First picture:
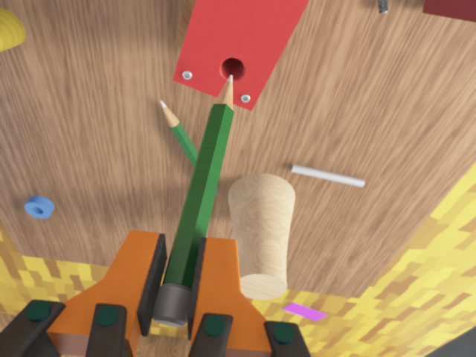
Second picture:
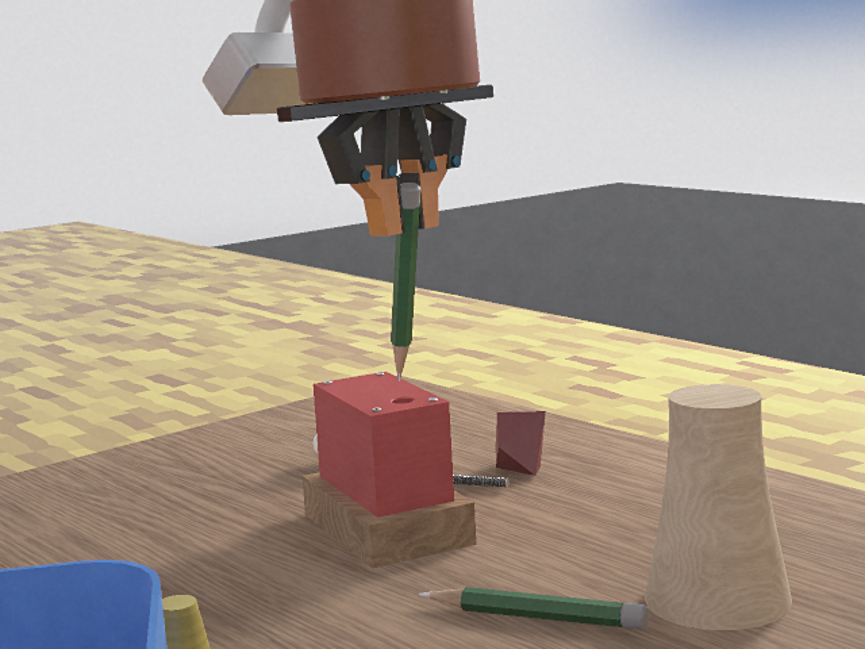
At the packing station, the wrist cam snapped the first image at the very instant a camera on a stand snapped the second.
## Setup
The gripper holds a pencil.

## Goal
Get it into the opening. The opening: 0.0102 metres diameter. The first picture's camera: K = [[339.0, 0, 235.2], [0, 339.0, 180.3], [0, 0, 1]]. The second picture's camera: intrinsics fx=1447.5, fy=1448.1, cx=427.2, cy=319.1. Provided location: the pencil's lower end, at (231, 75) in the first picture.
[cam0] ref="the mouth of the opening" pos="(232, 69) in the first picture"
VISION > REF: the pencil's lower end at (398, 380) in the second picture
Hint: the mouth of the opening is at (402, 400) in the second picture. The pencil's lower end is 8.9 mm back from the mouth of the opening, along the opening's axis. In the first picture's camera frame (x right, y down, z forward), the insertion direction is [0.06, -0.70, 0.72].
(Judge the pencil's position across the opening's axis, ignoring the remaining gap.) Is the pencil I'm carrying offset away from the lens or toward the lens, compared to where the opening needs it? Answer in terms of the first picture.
It's offset toward the lens.

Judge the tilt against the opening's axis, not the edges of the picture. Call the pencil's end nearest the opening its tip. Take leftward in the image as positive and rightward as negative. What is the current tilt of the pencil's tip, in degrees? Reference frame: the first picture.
-4°

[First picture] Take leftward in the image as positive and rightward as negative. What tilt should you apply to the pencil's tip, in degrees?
4°

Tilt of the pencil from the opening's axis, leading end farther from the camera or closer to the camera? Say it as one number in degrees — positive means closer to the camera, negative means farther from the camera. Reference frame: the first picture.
15

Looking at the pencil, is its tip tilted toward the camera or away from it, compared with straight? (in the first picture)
toward
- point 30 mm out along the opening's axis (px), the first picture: (227, 107)
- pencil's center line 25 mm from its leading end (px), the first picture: (219, 121)
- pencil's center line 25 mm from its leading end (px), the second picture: (401, 332)
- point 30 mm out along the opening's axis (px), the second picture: (398, 336)
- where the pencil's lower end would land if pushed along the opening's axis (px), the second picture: (400, 399)
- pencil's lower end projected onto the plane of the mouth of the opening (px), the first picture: (232, 65)

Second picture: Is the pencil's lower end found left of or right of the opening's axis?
left
